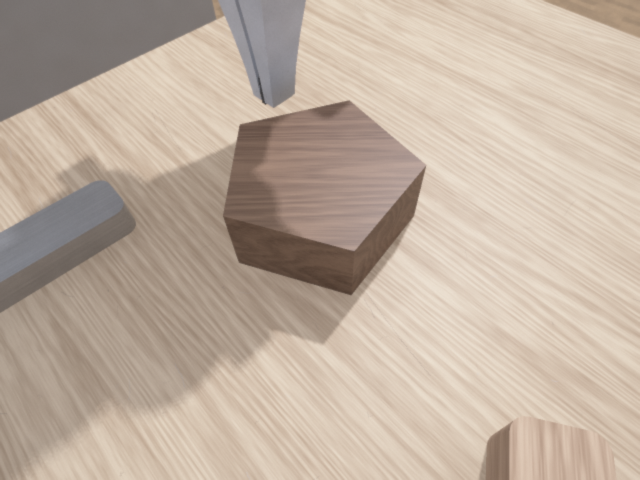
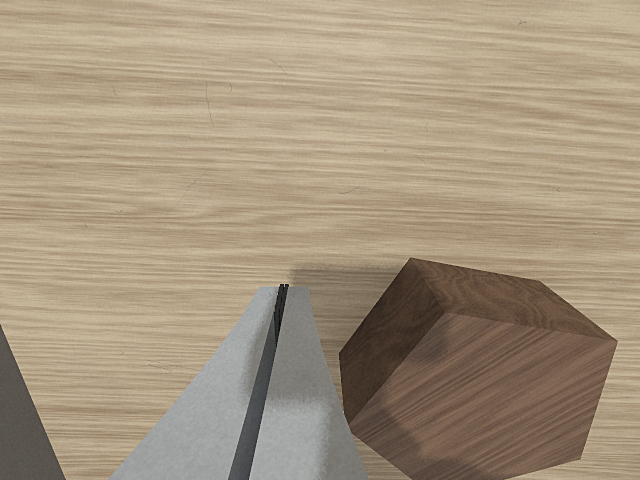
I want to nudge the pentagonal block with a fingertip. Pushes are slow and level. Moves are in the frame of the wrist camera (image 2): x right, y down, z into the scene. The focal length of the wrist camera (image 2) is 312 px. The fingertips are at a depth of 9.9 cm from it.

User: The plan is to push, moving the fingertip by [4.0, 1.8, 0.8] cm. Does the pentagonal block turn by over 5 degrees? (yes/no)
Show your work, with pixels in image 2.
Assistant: The push goes from [285, 304] to [403, 353].
In image 2, it goes mostly right.
The center of mass is at [460, 374].
The push's line passes through the center of mass.
Pushing right, through the center of mass, slides it with almost no turn.
Answer: no

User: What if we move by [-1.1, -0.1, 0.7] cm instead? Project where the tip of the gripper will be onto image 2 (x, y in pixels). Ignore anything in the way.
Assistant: [254, 295]
